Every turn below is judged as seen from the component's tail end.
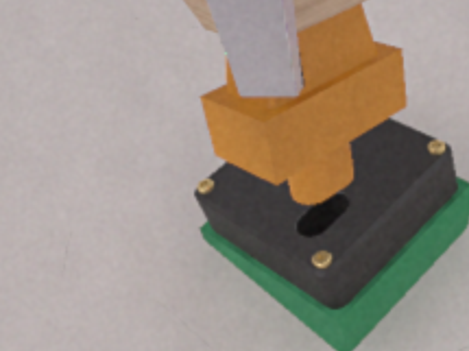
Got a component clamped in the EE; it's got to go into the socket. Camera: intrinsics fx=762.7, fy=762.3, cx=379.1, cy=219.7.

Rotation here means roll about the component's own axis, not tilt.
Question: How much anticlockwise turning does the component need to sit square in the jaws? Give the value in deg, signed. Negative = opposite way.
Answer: 32.0
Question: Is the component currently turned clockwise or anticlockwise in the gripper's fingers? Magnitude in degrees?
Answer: Clockwise, 32.0°
